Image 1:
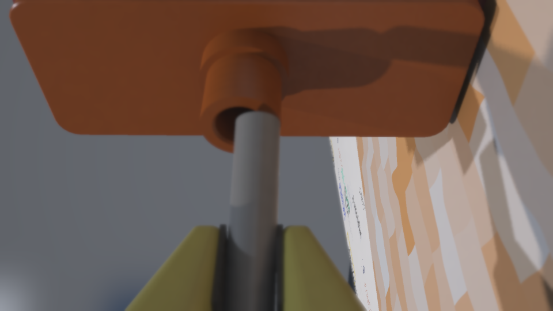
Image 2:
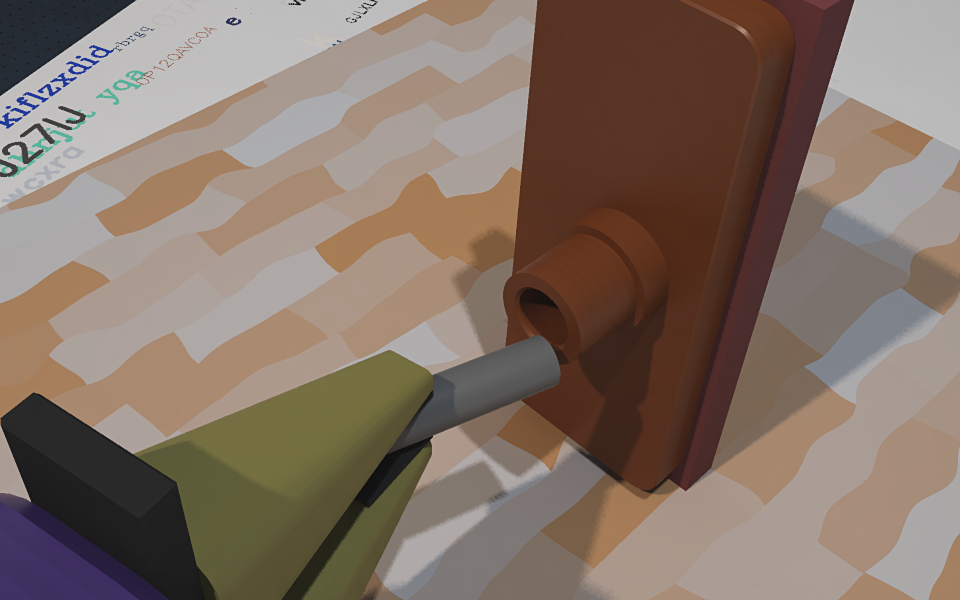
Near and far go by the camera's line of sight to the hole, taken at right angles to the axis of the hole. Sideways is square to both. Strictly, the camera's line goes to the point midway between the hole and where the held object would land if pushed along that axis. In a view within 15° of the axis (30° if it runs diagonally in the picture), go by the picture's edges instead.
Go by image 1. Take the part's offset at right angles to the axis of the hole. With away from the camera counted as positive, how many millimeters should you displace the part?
6 mm
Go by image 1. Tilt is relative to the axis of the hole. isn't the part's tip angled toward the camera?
yes
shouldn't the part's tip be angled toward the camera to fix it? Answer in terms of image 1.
no
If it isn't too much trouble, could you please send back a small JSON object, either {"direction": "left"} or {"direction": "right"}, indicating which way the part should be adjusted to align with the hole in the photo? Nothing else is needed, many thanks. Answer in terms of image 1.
{"direction": "left"}
